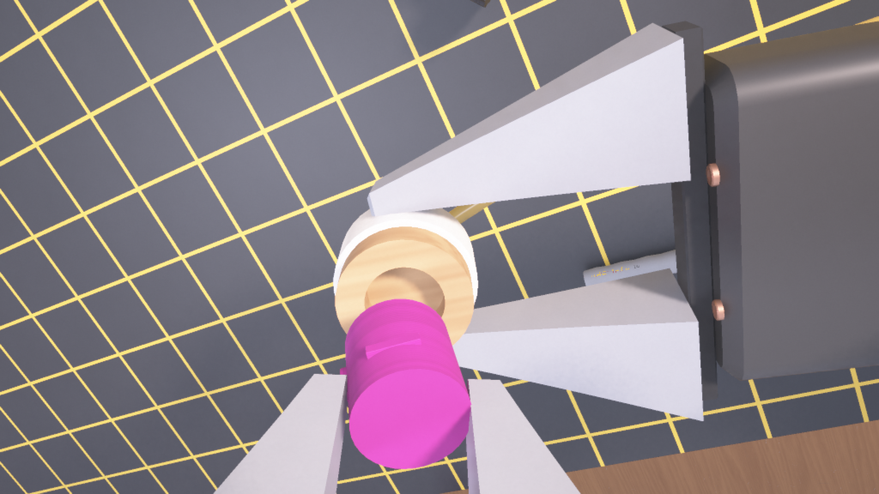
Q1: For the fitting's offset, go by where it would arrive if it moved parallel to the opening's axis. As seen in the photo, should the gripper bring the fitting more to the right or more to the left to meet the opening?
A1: It should bring it more to the right.

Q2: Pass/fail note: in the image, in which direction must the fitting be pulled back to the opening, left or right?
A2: Right

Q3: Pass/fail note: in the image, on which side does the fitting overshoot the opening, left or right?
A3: Left

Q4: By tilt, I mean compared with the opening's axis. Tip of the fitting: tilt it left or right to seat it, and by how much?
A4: Right by 8°

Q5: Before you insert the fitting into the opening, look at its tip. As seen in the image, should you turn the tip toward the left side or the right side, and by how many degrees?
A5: The right side, 8 degrees

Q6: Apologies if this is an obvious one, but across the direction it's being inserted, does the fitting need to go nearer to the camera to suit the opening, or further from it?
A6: nearer

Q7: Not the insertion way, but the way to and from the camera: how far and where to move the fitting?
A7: 2 mm closer to the camera

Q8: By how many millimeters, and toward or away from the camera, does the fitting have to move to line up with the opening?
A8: 2 mm toward the camera.
